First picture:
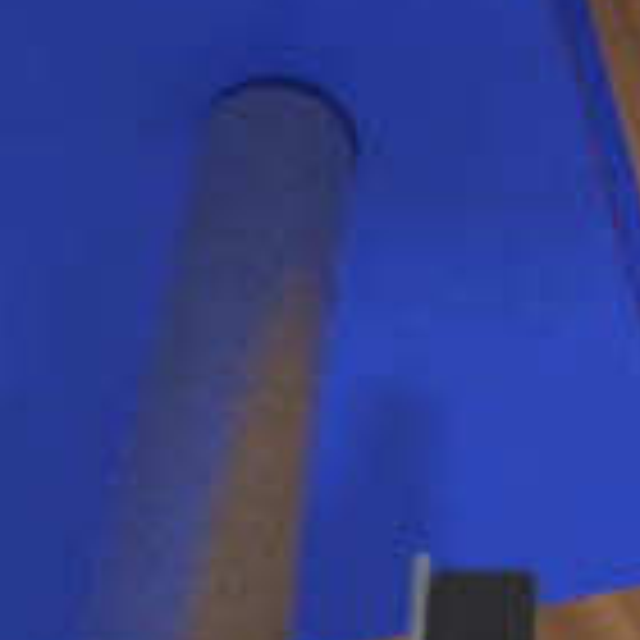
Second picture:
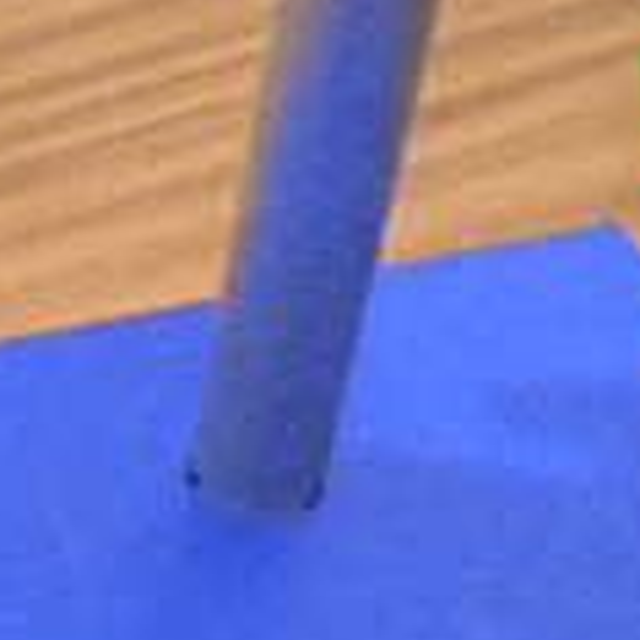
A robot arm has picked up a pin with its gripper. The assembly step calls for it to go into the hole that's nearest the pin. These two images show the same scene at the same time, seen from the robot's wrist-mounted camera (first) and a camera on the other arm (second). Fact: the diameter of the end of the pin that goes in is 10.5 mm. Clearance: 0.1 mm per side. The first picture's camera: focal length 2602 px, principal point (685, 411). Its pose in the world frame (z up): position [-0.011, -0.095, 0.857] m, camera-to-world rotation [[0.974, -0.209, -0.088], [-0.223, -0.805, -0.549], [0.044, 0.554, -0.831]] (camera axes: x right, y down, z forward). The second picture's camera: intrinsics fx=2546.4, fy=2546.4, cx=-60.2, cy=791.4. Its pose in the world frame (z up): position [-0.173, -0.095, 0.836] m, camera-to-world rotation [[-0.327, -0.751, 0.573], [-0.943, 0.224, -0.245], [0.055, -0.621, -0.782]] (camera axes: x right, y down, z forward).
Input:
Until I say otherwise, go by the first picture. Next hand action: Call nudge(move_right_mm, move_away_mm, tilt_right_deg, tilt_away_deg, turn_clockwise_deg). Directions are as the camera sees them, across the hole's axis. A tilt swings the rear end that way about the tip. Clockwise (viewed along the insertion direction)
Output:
nudge(0.1, 0.0, 0, 0, 0)
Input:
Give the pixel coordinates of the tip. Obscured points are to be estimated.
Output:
(275, 157)
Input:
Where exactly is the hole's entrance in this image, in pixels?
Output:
(279, 146)
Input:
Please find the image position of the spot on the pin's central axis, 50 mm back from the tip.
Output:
(188, 617)
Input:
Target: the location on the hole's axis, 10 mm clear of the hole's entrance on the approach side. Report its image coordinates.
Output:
(265, 219)
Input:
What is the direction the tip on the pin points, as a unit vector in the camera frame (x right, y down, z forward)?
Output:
[-0.04, -0.55, 0.83]
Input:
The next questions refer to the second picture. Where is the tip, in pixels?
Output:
(258, 462)
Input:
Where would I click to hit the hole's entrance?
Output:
(256, 476)
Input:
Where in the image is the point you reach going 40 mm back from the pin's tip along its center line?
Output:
(354, 13)
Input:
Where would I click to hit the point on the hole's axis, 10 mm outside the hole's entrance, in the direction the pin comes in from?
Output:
(276, 379)
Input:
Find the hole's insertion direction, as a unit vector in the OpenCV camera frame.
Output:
[-0.06, 0.62, 0.78]
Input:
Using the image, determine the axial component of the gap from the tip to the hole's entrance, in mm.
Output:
1.6 mm
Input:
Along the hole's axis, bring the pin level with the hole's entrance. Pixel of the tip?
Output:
(255, 477)
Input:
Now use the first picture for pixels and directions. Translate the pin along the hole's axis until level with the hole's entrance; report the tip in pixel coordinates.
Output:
(277, 145)
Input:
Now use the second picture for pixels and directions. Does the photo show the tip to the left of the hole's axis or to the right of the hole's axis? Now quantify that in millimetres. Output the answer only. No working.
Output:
0.0 mm
